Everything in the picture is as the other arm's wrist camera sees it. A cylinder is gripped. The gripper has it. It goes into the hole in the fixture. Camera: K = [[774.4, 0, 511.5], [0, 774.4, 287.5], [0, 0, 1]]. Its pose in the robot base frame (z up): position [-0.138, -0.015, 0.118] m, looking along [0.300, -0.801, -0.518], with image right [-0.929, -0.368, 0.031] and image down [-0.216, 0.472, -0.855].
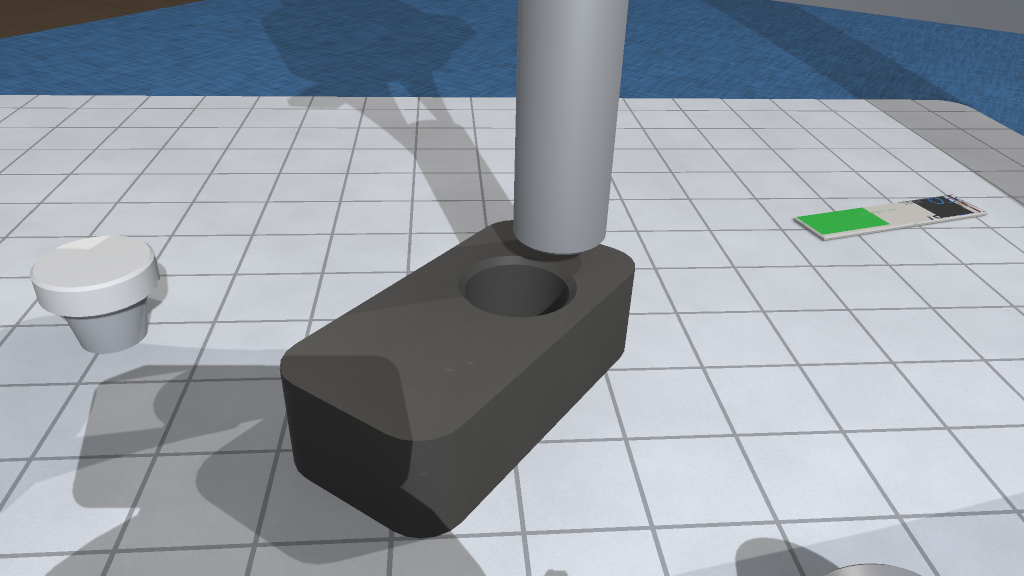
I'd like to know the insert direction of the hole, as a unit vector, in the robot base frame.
[0.00, 0.00, -1.00]

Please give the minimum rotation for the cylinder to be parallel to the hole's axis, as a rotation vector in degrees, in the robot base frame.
[2, 0, 0]

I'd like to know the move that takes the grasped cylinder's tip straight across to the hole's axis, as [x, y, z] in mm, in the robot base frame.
[5.3, 20.4, 0.0]

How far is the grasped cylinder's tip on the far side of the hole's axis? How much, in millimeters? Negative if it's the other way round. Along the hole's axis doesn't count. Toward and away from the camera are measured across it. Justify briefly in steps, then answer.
Tip at (559, 233), hole at (517, 284)
Gap along the axis ≈ 8.0 mm
Pushed straight in, it lands at (557, 257)
Its miss has a component of 29.6 px away from the camera
Scale that way ≈ 1.67 px/mm
Offset = 29.6 / 1.67 = 17.7 mm
Answer: +17.7

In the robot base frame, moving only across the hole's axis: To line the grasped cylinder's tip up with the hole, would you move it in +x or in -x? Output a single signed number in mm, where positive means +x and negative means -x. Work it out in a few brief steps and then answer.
Move right ≈ -11.5 mm, along [-0.95, -0.32, 0.00]
Move away from the camera ≈ -17.7 mm, along [0.32, -0.95, 0.00]
x: -11.5 × -0.95 + -17.7 × 0.32 = 5.3 mm
Answer: +5.3

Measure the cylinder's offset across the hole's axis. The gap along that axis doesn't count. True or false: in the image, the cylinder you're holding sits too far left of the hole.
False

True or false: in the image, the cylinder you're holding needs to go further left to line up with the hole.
True

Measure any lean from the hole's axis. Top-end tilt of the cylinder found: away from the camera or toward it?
The top end is tilted 2° toward the camera.

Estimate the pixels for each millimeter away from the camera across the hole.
1.8

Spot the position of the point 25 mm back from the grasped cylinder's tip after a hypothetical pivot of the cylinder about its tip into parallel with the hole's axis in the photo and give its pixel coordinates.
(564, 155)
